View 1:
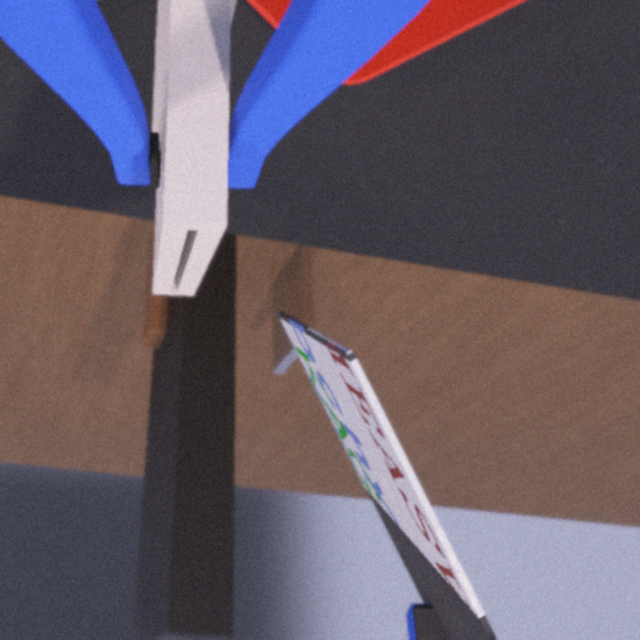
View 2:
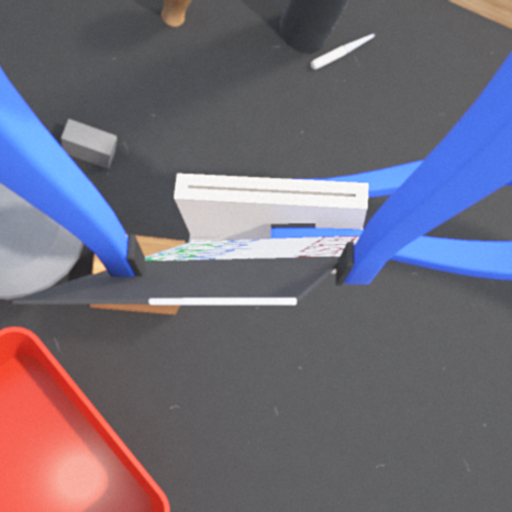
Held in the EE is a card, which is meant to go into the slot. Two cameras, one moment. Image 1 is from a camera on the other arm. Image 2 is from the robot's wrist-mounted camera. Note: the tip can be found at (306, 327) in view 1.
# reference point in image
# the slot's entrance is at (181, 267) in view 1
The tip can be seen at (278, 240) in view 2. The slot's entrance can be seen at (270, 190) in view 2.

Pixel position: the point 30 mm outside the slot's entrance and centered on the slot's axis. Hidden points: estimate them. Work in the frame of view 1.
(175, 448)
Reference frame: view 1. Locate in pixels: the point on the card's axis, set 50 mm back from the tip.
(441, 594)
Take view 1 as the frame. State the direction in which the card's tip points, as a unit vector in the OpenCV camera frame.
[-0.45, -0.89, -0.03]
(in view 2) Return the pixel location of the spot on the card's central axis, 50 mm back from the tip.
(217, 267)
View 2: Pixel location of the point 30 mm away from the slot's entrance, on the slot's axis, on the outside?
(264, 141)
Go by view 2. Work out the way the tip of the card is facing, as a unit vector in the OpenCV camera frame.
[0.30, -0.25, 0.92]
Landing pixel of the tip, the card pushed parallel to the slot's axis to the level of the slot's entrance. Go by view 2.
(279, 252)
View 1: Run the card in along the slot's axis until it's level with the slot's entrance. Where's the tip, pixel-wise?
(306, 266)
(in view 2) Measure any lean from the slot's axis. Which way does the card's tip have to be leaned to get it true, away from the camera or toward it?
Toward
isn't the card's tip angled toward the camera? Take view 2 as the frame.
no
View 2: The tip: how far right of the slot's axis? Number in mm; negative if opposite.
1
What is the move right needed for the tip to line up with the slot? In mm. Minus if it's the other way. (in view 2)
-1
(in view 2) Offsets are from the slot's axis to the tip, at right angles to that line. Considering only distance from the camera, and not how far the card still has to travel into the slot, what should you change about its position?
Move it farther from the camera
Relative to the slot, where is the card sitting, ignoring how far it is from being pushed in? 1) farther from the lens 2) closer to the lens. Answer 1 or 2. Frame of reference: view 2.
2
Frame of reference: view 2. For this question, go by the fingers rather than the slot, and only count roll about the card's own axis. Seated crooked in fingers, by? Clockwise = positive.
-6.2°
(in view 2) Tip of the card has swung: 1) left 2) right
2
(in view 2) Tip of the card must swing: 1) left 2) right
1
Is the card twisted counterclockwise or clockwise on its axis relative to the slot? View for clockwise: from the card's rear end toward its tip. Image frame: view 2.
counterclockwise
